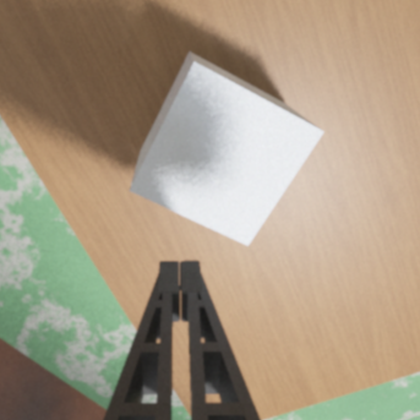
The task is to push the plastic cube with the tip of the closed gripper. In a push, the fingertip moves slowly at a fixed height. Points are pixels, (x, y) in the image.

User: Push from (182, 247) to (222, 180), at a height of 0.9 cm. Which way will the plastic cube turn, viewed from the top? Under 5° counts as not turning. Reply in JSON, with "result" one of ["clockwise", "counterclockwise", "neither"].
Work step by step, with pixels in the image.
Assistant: In the image, it goes mostly up.
The center of mass is at (216, 142). Projected to the push's height, it's at (213, 132).
The push's line passes right of the center of mass.
Pushing up, right of the center of mass, turns it counterclockwise.
Answer: {"result": "counterclockwise"}
